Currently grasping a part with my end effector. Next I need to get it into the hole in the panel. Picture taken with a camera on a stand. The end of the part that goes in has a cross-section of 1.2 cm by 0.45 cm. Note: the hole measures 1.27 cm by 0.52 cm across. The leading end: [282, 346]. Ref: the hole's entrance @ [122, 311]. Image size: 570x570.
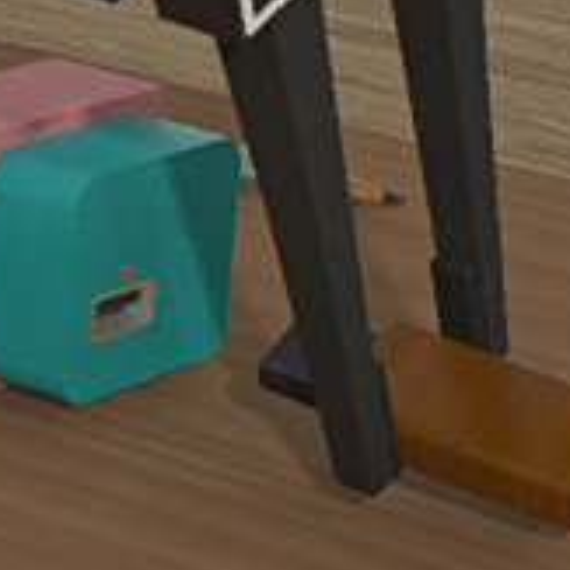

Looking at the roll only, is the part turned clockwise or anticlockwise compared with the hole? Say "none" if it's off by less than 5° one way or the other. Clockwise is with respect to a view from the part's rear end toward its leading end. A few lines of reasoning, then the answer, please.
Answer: Across its leading end, its midline runs from [257, 376] to [307, 318]
Matched to the hole, that would run from [258, 357] to [306, 335]
So it's rolled about 27° anticlockwise
=> anticlockwise
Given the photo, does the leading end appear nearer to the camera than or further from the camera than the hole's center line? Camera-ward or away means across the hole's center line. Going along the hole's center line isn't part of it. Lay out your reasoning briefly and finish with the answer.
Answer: Leading end at [282, 346], hole at [122, 311]
Gap along the axis ≈ 28.9 mm
Pushed straight in, it lands at [102, 291]
Its miss has a component of 25.3 px nearer to the camera
Scale that way ≈ 4.14 px/mm
Offset = 25.3 / 4.14 = 6.1 mm
=> nearer
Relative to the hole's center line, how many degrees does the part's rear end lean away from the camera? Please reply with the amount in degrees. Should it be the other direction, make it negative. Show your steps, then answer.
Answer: Leading end at [282, 346]
30 mm back along its center line: [491, 426]
If it were straight, that would be at [485, 409]
The difference has a component of 12.4 px further from the camera
At about 3.85 px/mm, that's 12.4 / 3.85 = 3.2 mm
Its rear end leans asin(3.2 / 30) = 6° that way, so its leading end points nearer to the camera
=> 6
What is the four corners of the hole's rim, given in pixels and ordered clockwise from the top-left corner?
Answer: [95, 302], [152, 283], [149, 319], [92, 338]
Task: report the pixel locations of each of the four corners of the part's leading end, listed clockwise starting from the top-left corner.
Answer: [306, 305], [308, 330], [259, 388], [256, 363]
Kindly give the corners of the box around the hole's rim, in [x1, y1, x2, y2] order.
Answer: [92, 283, 152, 338]
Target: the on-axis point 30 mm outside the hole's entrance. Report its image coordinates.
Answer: [308, 369]
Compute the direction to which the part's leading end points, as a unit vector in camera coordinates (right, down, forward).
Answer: [-0.76, -0.31, 0.58]
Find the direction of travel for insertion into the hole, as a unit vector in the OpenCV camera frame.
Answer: [-0.71, -0.23, 0.66]
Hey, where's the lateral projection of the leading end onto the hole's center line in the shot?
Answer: [301, 367]
